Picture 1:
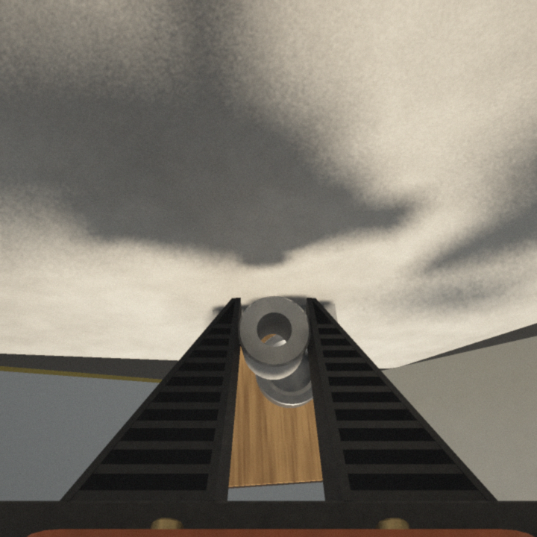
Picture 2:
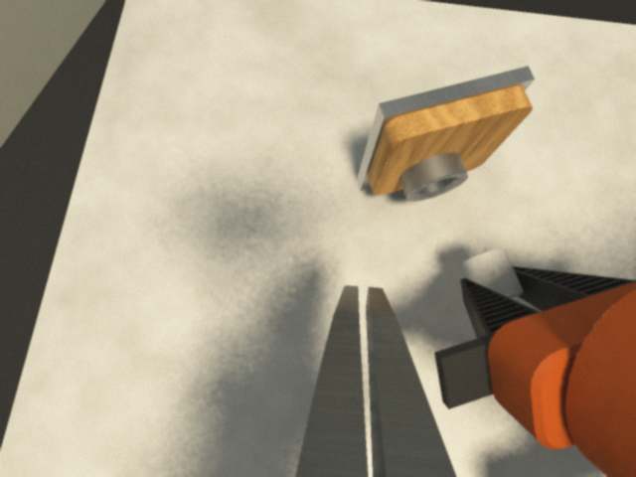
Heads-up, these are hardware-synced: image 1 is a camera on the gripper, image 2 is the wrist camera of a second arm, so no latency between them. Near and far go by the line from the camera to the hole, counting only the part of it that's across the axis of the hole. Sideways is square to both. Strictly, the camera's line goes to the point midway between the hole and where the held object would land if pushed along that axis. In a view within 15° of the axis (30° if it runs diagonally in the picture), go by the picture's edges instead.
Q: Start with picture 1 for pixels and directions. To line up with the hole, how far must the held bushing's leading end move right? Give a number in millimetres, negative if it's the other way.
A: +9
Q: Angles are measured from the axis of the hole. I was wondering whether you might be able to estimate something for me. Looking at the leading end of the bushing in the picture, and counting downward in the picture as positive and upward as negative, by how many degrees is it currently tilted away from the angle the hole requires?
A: -1.7°
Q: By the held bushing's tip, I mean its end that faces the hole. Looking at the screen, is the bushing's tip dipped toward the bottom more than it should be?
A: No
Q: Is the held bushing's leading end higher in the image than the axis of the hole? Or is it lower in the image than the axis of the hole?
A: lower
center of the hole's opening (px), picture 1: [290, 366]
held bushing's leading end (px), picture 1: [273, 348]
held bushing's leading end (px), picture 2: [483, 256]
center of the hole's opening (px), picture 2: [437, 188]
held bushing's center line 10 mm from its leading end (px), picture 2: [490, 274]
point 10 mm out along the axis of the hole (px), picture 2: [443, 205]
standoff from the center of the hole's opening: 42 mm
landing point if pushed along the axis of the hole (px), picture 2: [454, 182]
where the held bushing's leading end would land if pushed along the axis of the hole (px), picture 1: [271, 372]
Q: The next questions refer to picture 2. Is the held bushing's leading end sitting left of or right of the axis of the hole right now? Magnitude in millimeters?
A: 9 mm right
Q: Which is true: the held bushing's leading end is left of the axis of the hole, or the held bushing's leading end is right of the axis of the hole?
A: right
